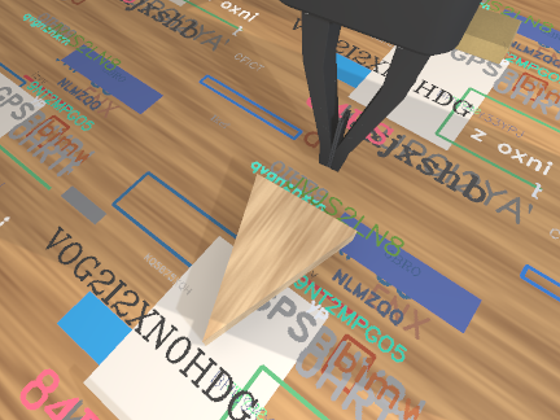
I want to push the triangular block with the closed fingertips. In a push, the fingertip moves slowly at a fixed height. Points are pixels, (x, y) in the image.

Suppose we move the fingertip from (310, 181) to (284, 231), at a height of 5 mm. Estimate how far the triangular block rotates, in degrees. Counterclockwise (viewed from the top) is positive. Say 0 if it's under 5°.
0
